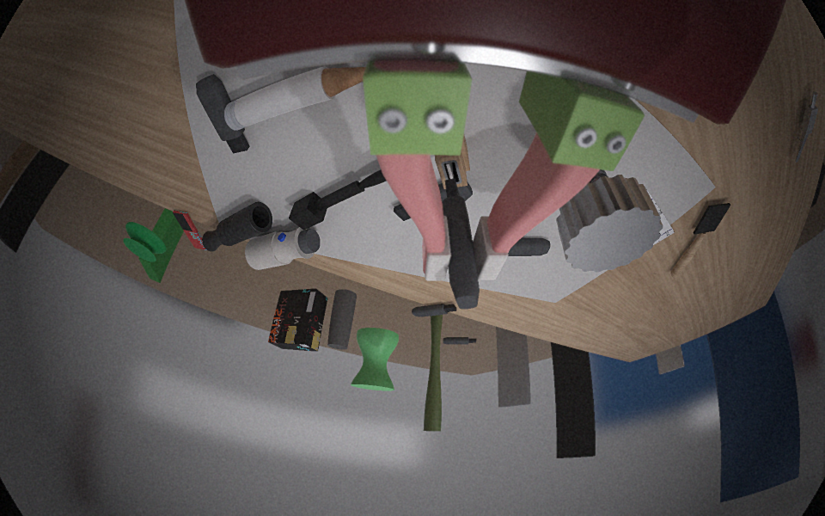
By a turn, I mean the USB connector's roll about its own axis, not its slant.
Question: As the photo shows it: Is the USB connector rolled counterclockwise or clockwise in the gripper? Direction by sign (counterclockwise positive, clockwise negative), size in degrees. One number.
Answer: 18
